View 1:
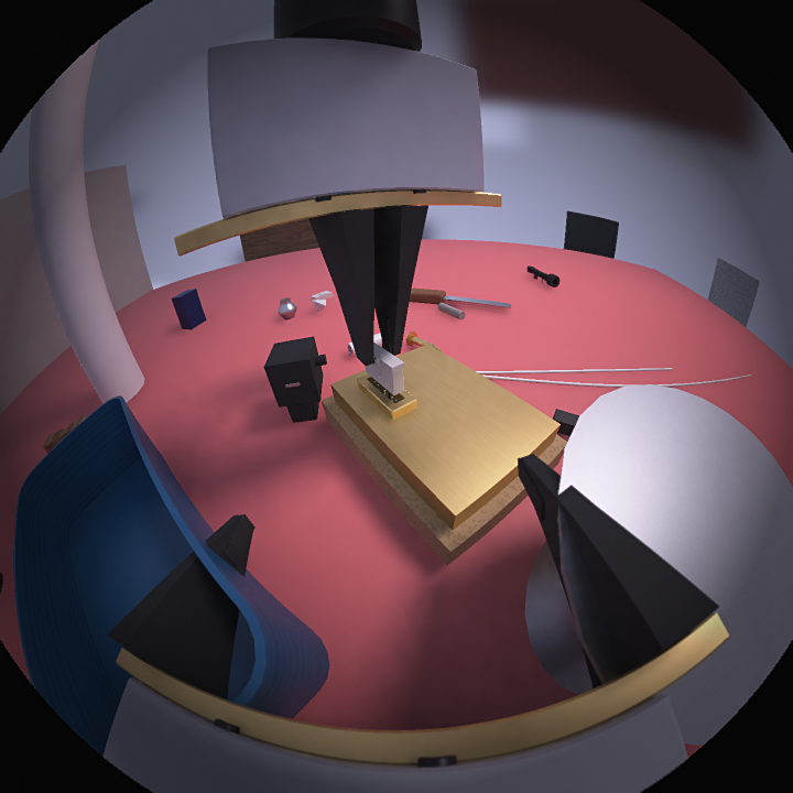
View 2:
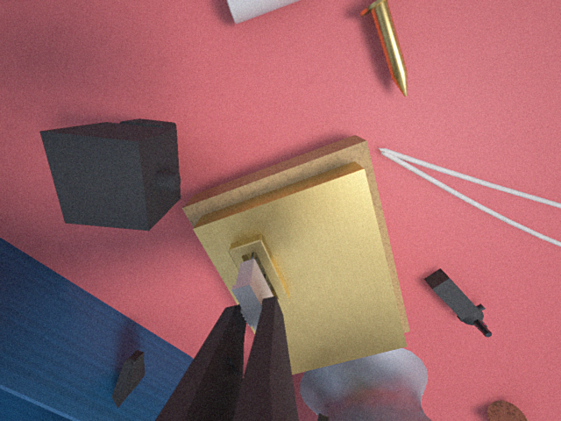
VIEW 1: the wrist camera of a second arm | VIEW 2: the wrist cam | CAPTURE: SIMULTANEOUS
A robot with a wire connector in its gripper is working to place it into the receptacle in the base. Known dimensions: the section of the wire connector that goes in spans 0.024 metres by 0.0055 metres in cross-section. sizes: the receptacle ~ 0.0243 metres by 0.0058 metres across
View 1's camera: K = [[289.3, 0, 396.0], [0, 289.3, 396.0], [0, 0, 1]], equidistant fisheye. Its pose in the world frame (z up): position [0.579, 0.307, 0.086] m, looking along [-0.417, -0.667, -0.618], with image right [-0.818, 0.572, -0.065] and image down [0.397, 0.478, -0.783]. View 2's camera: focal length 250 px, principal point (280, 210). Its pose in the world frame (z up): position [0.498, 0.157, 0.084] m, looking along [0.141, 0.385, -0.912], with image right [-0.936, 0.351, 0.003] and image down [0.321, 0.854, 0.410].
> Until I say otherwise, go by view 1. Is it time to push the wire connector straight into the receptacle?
Yes. It's lined up and straight, so push it straight in.
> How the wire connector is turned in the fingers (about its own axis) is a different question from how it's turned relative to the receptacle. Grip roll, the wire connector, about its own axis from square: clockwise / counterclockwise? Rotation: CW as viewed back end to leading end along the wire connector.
counterclockwise
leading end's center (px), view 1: (384, 381)
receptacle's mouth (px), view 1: (384, 388)
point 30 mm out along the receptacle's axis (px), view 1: (378, 328)
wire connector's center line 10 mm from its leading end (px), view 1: (382, 362)
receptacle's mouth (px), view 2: (260, 278)
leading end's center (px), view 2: (260, 285)
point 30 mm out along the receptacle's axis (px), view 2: (253, 350)
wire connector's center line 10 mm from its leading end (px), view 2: (258, 306)
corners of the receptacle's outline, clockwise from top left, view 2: (240, 256), (255, 251), (279, 299), (265, 303)
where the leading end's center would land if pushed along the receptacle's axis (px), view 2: (261, 278)
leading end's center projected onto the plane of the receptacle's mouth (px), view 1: (384, 387)
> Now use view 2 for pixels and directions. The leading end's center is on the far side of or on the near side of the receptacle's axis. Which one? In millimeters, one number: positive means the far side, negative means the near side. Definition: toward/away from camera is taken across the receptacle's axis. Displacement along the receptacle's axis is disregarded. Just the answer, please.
0.0
